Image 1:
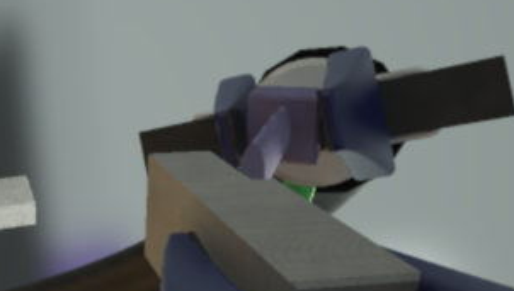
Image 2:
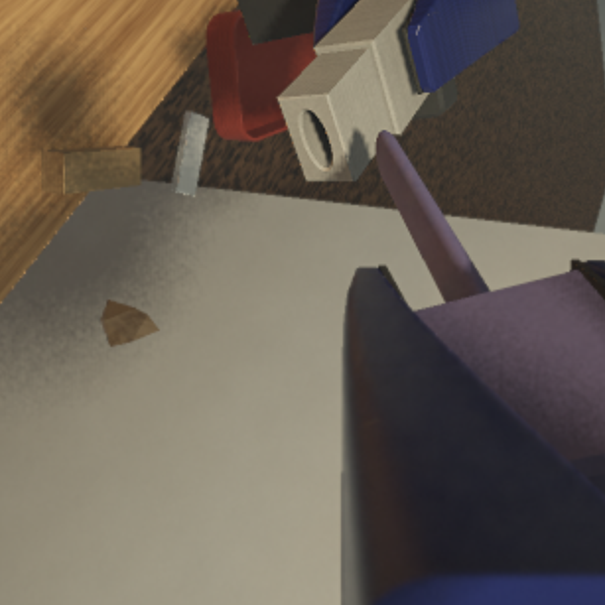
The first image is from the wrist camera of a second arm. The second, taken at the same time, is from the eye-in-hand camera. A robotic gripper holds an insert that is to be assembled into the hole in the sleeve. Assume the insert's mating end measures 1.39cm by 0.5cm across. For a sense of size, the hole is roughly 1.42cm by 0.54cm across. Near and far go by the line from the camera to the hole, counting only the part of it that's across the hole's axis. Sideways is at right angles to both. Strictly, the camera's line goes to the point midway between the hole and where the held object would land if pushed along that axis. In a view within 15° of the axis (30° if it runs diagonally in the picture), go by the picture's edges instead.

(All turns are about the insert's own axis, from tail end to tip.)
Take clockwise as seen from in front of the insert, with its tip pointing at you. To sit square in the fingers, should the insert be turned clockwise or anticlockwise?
Anticlockwise
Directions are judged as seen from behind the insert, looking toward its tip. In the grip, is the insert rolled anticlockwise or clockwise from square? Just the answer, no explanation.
Anticlockwise
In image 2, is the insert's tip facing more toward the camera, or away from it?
Away
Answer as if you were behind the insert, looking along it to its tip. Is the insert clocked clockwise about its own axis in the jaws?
No
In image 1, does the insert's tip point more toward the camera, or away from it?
Toward
